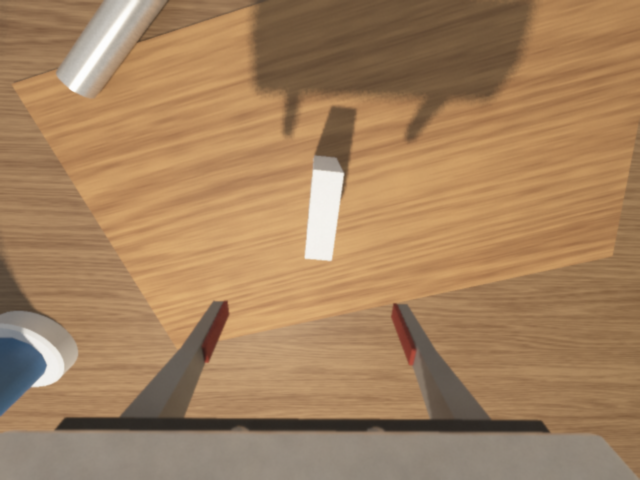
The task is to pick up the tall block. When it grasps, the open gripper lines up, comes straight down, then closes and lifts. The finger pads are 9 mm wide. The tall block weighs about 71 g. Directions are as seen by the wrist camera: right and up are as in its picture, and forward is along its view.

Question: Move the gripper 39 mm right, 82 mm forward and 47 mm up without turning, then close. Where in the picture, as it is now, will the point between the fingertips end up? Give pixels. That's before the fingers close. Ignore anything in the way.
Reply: (364, 221)

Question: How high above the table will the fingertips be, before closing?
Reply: 39 mm

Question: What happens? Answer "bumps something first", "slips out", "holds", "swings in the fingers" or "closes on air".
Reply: bumps something first
